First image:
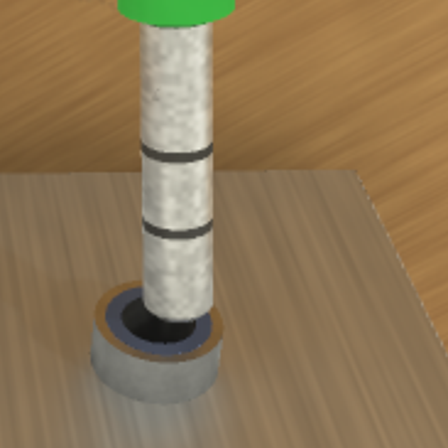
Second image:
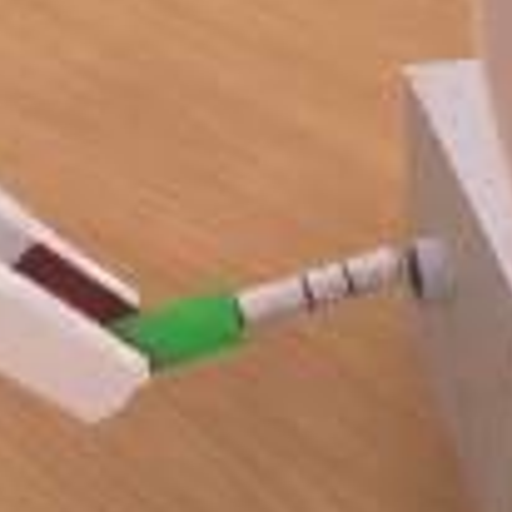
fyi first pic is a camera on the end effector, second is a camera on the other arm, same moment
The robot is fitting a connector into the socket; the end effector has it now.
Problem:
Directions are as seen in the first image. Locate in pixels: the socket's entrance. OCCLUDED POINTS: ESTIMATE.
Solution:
[158, 319]

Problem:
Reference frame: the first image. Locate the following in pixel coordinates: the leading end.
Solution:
[178, 310]

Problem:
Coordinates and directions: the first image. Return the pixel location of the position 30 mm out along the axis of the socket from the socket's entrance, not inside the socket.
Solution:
[190, 45]

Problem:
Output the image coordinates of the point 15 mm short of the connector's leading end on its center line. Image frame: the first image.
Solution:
[177, 163]

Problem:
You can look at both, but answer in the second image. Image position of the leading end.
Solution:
[397, 263]

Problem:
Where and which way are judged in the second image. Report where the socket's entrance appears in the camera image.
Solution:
[415, 275]

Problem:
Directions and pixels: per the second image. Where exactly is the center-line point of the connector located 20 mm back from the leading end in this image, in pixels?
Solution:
[290, 297]

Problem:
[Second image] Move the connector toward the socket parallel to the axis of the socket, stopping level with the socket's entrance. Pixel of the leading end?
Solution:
[413, 261]

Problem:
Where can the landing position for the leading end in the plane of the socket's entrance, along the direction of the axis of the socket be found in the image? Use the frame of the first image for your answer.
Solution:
[175, 336]

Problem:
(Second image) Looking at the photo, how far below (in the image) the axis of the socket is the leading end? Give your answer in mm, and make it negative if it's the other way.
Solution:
-3

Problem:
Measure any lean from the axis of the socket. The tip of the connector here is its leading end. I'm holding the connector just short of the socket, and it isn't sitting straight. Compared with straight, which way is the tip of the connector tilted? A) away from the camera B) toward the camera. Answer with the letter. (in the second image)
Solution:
B

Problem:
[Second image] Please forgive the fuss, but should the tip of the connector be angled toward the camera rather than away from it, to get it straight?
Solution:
No

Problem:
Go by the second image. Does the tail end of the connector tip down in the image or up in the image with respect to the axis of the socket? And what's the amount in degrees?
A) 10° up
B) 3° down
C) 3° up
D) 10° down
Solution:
D

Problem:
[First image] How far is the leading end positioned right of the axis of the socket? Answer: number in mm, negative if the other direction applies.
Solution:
2

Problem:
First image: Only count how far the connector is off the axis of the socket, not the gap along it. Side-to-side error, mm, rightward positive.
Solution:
2 mm
